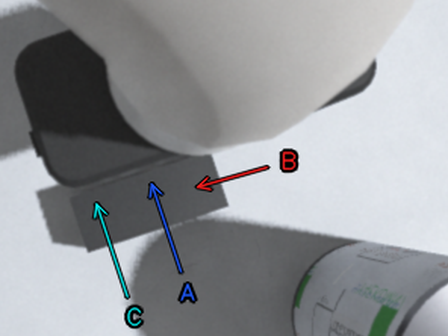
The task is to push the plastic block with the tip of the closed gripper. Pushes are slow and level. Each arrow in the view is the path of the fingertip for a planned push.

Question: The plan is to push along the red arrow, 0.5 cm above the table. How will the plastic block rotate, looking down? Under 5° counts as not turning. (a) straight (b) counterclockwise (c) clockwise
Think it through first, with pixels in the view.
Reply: The push goes from (267, 167) to (197, 186).
In the view, it goes mostly left.
The center of mass is at (147, 201).
The push's line passes through the center of mass.
Pushing left, through the center of mass, slides it with almost no turn.
Answer: a
